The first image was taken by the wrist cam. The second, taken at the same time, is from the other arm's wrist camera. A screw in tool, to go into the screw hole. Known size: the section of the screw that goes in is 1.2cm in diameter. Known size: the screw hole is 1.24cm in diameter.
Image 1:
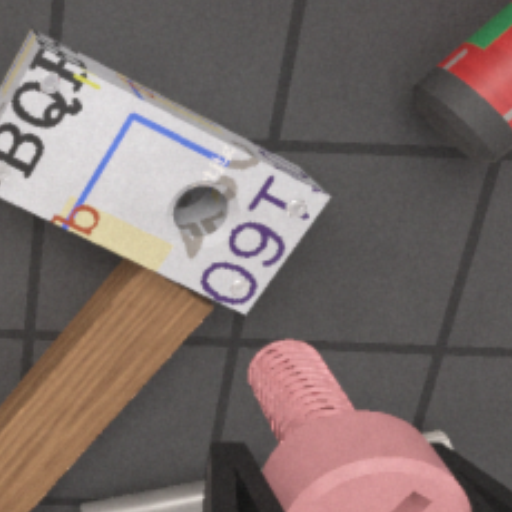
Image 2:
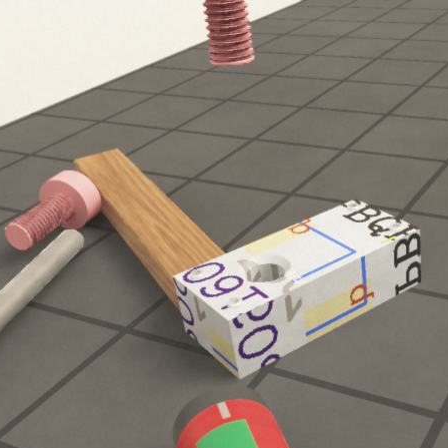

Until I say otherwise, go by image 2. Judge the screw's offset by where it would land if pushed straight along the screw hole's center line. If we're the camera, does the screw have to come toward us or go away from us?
toward us

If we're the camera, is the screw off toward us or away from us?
away from us
